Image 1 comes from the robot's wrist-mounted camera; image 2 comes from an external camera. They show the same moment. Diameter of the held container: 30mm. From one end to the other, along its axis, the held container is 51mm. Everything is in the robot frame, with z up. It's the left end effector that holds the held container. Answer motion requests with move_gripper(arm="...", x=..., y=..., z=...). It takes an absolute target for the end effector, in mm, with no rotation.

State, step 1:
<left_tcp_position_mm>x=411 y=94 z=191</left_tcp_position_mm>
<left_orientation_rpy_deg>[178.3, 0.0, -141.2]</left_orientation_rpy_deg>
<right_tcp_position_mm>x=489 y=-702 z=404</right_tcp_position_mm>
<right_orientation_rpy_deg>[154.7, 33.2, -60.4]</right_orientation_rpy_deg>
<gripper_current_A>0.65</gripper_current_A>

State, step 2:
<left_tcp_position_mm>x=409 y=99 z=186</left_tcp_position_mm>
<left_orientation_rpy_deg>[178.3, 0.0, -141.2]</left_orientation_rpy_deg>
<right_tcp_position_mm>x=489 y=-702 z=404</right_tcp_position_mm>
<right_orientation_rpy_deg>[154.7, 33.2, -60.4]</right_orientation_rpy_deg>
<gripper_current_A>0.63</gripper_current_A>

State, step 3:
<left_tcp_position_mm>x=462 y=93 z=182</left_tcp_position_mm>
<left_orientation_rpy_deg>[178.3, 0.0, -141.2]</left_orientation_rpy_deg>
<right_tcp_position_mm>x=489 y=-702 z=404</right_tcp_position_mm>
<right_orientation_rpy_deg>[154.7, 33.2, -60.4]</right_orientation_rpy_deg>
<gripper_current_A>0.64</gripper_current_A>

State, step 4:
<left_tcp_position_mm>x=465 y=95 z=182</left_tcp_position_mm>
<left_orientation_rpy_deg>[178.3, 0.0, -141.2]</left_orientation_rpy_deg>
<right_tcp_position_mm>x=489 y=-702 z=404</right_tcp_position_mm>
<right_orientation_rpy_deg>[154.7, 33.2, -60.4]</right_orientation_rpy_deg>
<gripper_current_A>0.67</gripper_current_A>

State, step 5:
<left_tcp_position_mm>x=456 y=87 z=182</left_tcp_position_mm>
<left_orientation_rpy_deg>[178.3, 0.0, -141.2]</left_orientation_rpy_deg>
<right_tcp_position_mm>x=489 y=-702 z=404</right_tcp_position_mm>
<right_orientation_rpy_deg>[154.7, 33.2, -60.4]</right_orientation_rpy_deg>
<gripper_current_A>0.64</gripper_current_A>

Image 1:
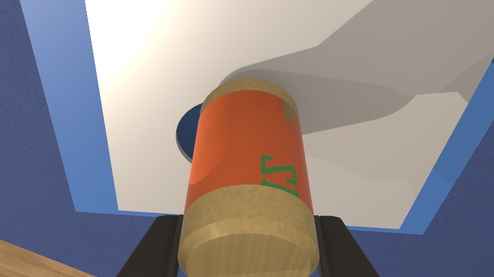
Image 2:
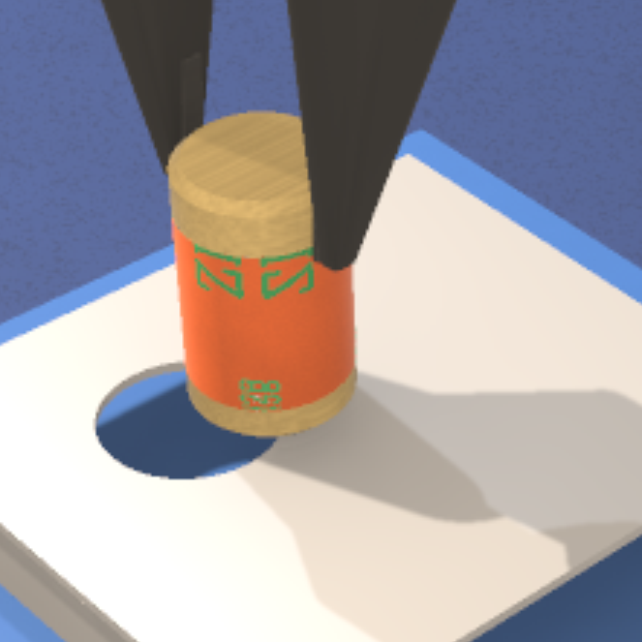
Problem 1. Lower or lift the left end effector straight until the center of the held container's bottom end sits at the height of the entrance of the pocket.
move_gripper(arm="left", x=456, y=87, z=179)

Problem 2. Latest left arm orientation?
[178.3, 0.0, -141.2]
